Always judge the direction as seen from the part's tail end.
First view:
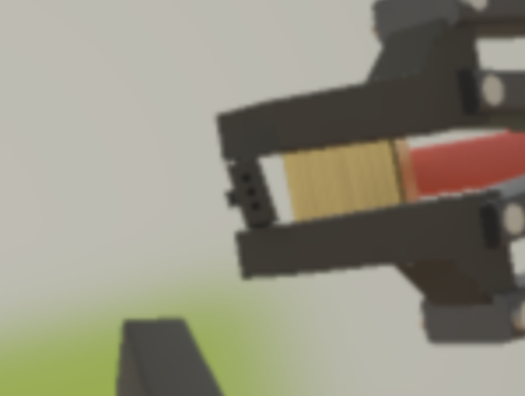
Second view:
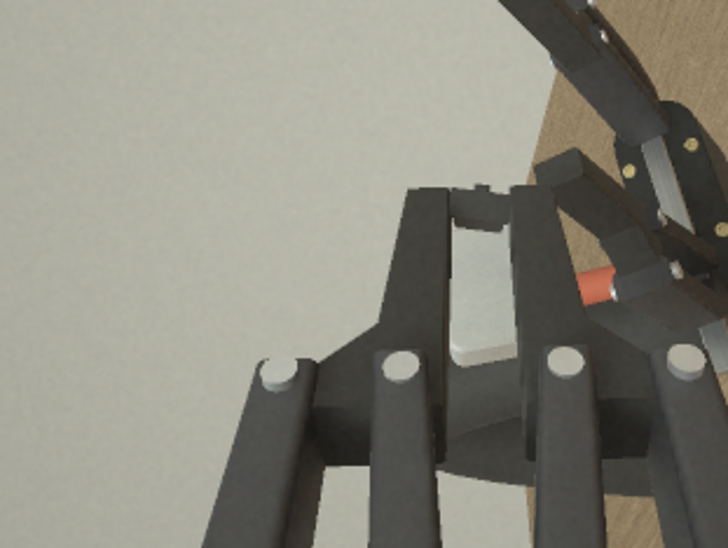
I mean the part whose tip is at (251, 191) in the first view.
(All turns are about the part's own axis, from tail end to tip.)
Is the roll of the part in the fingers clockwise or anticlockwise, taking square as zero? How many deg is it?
8.8 deg clockwise
